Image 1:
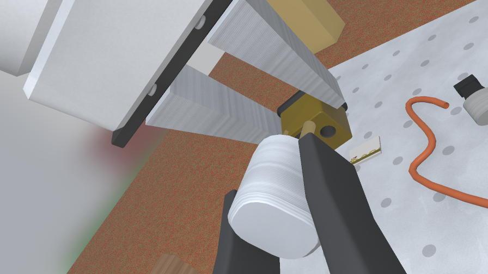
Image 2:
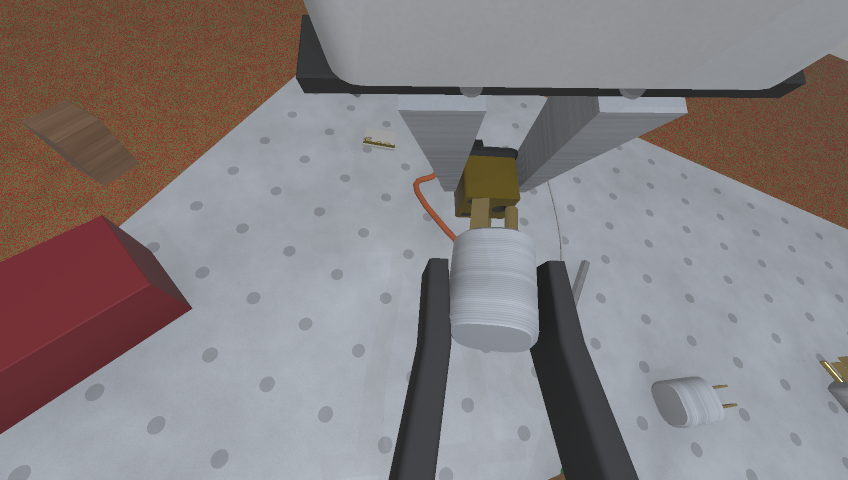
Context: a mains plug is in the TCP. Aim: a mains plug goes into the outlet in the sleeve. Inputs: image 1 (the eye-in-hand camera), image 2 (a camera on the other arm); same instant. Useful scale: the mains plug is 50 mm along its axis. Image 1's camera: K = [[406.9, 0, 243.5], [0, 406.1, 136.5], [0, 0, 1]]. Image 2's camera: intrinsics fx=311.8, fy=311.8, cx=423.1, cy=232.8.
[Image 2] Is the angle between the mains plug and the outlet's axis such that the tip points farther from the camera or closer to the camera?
farther

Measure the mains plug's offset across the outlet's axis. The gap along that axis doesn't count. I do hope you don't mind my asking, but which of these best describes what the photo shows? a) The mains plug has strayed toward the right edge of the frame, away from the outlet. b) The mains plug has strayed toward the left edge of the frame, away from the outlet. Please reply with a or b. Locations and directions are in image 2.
a

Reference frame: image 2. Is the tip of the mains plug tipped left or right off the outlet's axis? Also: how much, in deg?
right, 6.4°

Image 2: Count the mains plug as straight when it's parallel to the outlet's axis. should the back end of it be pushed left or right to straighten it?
right

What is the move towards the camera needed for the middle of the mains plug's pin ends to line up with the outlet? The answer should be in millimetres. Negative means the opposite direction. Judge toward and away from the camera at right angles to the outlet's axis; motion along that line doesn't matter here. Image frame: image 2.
-9

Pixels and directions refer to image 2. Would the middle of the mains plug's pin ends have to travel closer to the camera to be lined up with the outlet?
no

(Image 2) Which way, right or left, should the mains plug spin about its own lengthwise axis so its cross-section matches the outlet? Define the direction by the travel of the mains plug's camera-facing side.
right
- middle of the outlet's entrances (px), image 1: (317, 139)
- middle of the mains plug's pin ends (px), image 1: (303, 134)
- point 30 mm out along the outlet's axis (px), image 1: (326, 192)
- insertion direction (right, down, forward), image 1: [0.02, -0.65, 0.76]
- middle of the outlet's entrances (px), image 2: (486, 208)
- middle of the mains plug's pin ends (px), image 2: (495, 209)
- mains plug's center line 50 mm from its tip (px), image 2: (490, 339)
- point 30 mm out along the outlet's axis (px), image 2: (492, 278)
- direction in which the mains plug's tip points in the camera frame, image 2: [0.16, -0.82, 0.54]
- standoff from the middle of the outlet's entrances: 5 mm
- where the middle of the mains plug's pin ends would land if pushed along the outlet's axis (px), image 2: (494, 198)
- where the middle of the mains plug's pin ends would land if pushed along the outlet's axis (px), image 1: (302, 126)
